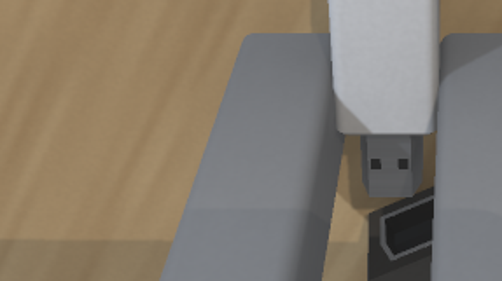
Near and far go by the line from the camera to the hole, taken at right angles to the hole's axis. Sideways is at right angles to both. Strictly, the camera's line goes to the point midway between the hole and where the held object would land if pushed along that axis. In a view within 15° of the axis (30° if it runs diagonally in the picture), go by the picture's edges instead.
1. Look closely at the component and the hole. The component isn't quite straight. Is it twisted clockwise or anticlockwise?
clockwise
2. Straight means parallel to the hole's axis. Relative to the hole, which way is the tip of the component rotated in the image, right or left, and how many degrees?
Left, 23 degrees
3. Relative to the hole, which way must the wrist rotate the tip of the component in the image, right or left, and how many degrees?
Right, 23 degrees
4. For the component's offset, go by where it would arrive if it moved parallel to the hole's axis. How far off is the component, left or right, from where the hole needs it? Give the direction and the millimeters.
1.2 mm right
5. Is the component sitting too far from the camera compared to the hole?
No
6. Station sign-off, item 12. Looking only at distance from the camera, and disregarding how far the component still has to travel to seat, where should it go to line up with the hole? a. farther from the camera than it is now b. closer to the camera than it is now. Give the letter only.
a
